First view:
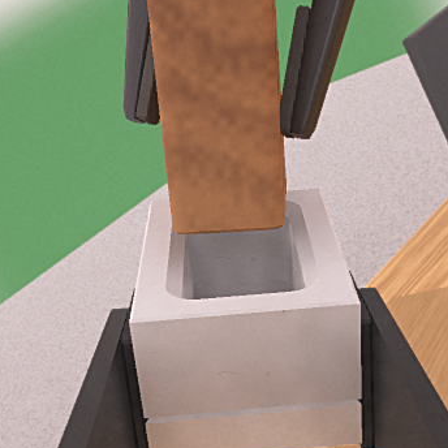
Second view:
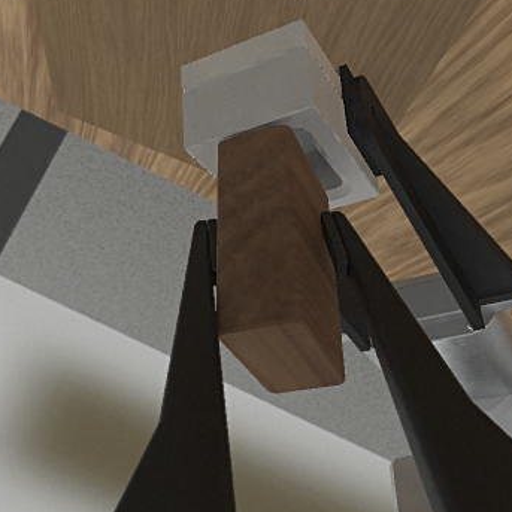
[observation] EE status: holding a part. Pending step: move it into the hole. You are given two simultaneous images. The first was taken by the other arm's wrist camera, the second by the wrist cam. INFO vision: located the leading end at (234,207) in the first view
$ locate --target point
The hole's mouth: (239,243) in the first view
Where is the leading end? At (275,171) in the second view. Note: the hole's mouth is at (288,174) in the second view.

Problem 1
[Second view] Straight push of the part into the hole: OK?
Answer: Not yet. Swing the part's rear end 3 deg to the right and 7 deg away from the viewer, pivoting on its leading end. Roll it 5 deg anticlockwise, as seen from its rear end. Shift the part 2.8 mm to the right and 6.8 mm away from the viewer. Then push it straight in.
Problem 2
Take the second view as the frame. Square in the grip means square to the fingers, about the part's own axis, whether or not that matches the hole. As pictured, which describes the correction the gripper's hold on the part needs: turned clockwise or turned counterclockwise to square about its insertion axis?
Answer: It needs to be turned clockwise.
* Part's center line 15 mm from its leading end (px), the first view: (226,111)
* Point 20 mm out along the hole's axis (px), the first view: (228,113)
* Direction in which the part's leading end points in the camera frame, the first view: [0.06, 0.94, 0.35]
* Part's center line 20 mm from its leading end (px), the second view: (278,248)
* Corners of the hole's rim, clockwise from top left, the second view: (223,154), (297,130), (347,192), (280,211)
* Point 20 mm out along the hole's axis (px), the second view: (297,253)
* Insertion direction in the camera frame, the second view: [-0.03, -0.87, 0.50]
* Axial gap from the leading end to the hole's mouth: 3.0 mm
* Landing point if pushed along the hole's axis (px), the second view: (273,160)
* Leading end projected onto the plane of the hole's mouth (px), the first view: (236,225)
